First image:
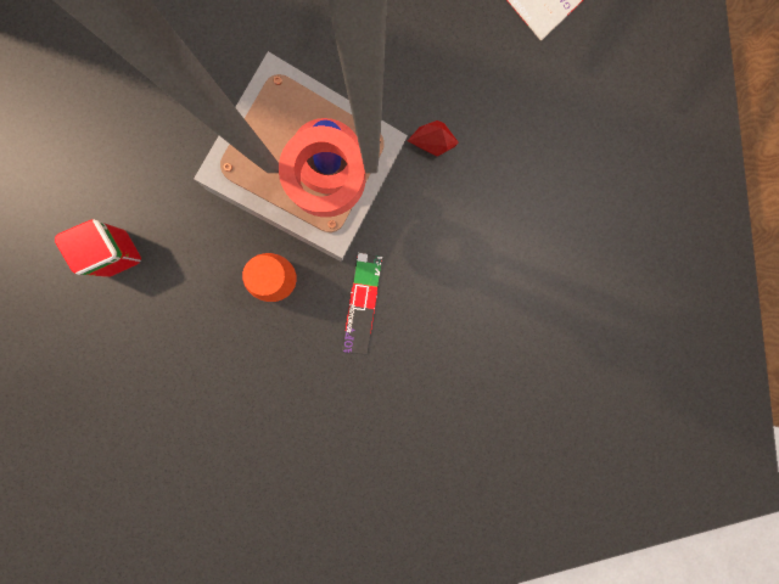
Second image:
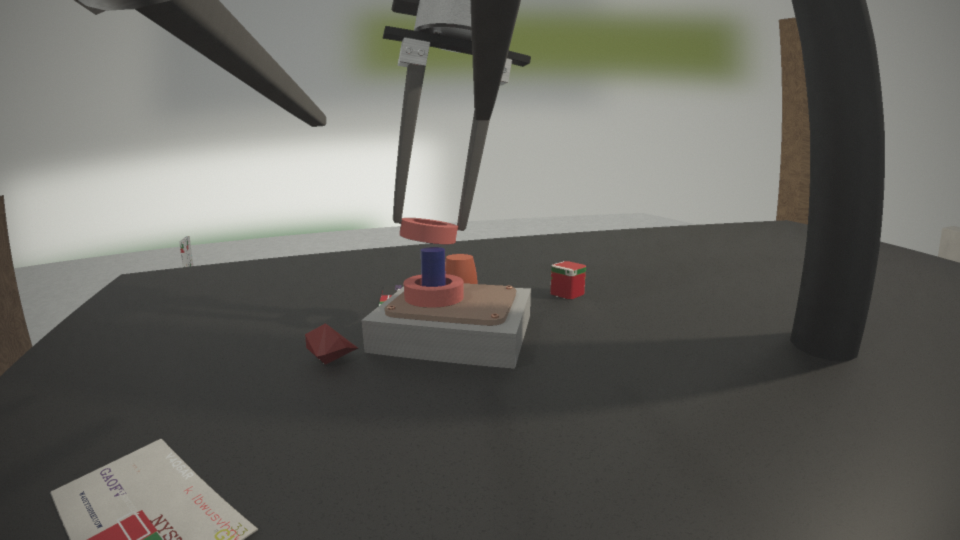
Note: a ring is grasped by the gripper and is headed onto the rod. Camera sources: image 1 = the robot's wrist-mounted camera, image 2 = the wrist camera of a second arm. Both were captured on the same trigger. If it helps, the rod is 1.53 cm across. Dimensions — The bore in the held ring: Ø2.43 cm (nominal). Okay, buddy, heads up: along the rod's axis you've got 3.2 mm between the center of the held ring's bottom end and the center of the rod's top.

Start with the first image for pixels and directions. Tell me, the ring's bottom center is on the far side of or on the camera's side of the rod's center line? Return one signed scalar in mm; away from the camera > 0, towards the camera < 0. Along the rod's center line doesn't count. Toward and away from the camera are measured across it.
-21.3
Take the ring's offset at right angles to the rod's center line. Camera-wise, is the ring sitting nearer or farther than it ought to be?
nearer
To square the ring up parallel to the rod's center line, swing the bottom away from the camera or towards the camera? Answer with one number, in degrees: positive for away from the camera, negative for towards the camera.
-0.1
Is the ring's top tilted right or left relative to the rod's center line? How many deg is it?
Left, 9.3 deg
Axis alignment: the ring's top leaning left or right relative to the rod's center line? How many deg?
Left, 9.3 deg
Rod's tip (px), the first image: [326, 135]
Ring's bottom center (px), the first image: [325, 177]
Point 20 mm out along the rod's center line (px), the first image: [325, 114]
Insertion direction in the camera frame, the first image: [-0.16, 0.01, 0.99]
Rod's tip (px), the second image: [432, 249]
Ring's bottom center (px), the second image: [427, 238]
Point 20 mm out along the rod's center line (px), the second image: [432, 217]
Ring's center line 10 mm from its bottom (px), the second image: [429, 223]
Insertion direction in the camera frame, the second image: [0.00, 0.97, 0.26]
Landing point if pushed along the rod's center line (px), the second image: [427, 243]
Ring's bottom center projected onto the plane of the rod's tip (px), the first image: [326, 179]
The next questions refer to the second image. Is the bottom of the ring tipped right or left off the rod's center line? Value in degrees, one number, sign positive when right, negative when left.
-9.1
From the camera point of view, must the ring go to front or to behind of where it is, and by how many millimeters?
To front, 21.1 mm
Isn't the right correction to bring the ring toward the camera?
Yes
